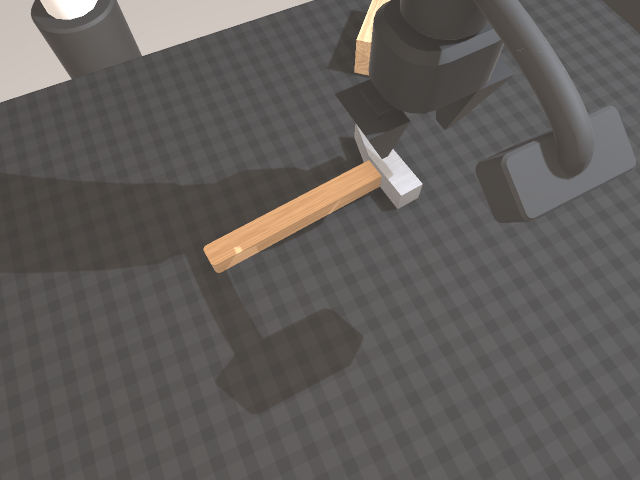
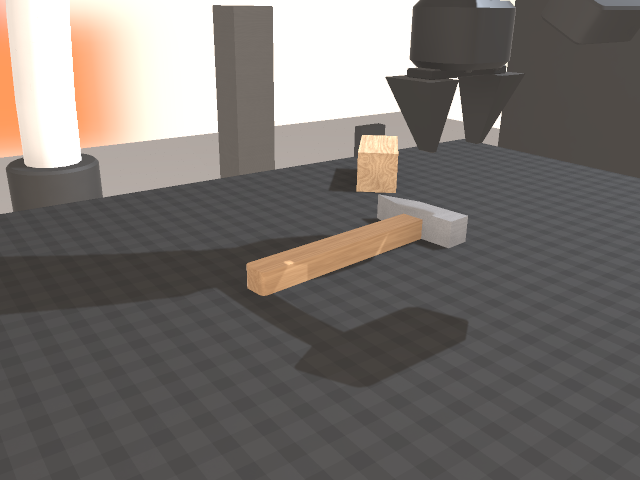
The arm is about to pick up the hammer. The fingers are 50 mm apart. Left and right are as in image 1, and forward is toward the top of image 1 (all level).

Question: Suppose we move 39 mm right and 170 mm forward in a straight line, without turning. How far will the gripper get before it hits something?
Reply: All the way
